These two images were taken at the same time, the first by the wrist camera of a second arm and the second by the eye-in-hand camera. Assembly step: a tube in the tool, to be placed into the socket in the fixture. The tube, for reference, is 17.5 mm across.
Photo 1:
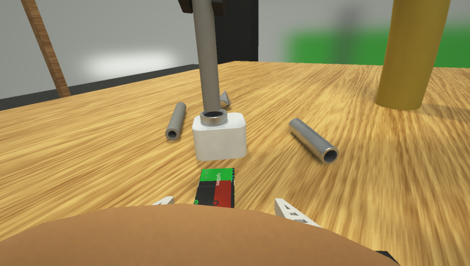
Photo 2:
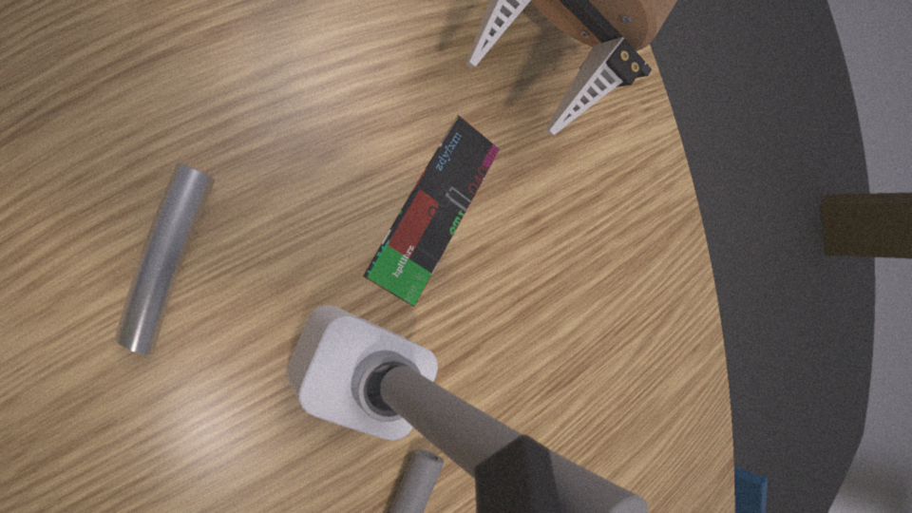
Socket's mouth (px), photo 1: [213, 112]
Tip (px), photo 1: [212, 108]
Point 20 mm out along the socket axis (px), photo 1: [211, 93]
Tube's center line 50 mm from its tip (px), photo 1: [207, 57]
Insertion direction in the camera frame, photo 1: [0.04, 0.91, 0.42]
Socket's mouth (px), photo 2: [391, 389]
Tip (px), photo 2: [400, 387]
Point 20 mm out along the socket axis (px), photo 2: [411, 405]
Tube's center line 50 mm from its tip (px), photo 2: [463, 432]
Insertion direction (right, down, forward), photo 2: [-0.48, -0.03, 0.88]
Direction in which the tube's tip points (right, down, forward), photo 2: [-0.48, -0.03, 0.88]
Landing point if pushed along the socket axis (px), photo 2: [396, 383]
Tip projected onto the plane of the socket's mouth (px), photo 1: [212, 113]

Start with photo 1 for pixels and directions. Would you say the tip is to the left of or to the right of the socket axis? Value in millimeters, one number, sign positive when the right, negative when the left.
-0.9

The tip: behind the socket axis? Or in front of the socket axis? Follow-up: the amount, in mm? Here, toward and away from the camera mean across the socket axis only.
In front, 2.9 mm

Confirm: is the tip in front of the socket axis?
Yes

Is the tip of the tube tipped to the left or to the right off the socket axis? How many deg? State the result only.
0 degrees
